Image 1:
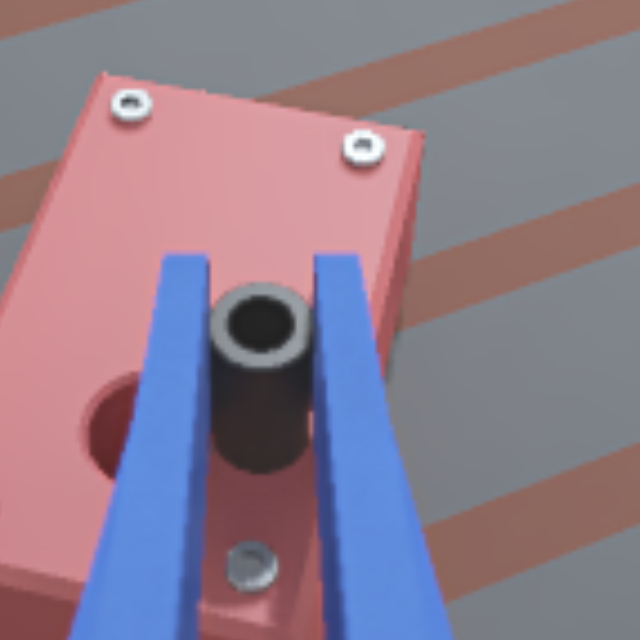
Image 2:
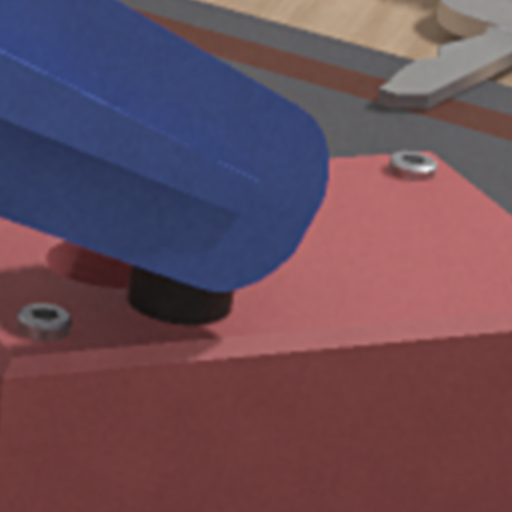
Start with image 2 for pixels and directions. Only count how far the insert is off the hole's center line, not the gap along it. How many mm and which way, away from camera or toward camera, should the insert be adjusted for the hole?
8 mm away from the camera.
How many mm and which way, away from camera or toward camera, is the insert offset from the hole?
8 mm toward the camera.
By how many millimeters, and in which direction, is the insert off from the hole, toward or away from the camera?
8 mm toward the camera
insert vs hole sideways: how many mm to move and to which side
6 mm, left
